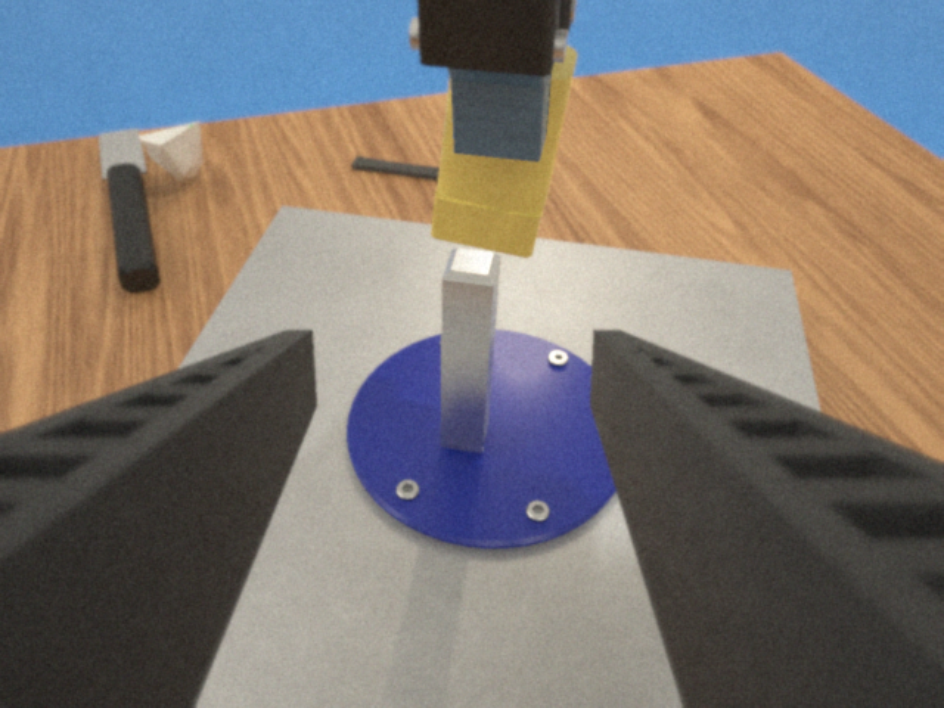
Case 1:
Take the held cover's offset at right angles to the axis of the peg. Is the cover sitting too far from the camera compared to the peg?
No

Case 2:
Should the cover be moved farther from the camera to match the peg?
Yes

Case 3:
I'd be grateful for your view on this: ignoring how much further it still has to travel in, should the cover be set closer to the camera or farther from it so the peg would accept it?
farther

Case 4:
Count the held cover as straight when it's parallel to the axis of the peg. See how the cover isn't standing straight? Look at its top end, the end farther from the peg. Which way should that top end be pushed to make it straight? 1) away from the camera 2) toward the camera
2

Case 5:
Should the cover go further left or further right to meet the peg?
left

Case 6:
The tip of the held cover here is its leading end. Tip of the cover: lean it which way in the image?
Right

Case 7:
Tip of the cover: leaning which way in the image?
Left

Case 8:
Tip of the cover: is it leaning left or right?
Left.
